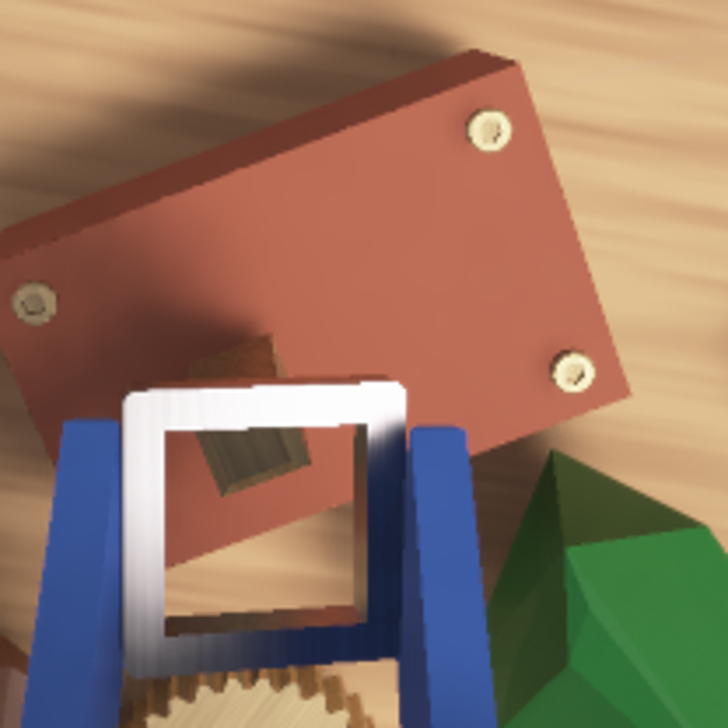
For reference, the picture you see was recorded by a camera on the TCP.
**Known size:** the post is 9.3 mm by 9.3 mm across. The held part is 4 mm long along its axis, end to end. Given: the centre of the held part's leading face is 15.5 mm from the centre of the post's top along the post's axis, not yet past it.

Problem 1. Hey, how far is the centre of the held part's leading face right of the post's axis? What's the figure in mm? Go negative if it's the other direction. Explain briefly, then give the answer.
Leading end at [258, 513], post at [250, 444]
Gap along the axis ≈ 15.5 mm
Pushed straight on, it lands at [252, 445]
Its miss has a component of 2.2 px right
Scale that way ≈ 10.53 px/mm
Offset = 2.2 / 10.53 = 0.2 mm
Answer: 0.2

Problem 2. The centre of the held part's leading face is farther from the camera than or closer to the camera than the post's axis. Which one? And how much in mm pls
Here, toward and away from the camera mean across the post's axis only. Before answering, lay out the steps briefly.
Leading end at [258, 513], post at [250, 444]
Gap along the axis ≈ 15.5 mm
Pushed straight on, it lands at [252, 445]
Its miss has a component of 0.6 px farther from the camera
Scale that way ≈ 9.96 px/mm
Offset = 0.6 / 9.96 = 0.1 mm
Answer: 0.1 mm farther

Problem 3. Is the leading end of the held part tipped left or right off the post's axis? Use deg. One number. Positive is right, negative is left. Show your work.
Leading end at [258, 513]
10 mm back along its center line: [281, 551]
If it were straight, that would be at [262, 569]
The difference has a component of 20.4 px right
At about 13.27 px/mm, that's 20.4 / 13.27 = 1.5 mm
Its back end leans asin(1.5 / 10) = 9° that way, so its leading end points left
Answer: -9

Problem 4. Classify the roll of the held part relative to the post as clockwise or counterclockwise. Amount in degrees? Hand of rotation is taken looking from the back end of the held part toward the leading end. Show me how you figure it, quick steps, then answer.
Across its leading end, its midline runs from [120, 520] to [390, 506]
Matched to the post, that would run from [130, 571] to [381, 457]
So it's rolled about 22° clockwise
Answer: 22° clockwise

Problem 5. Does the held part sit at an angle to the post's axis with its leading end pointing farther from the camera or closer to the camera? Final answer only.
Farther

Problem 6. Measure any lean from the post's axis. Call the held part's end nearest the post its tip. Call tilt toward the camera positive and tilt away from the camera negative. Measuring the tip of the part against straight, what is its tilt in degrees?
-7°

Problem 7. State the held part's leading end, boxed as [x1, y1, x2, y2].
[119, 373, 391, 658]

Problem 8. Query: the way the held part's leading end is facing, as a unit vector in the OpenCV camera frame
[-0.18, -0.05, 0.98]
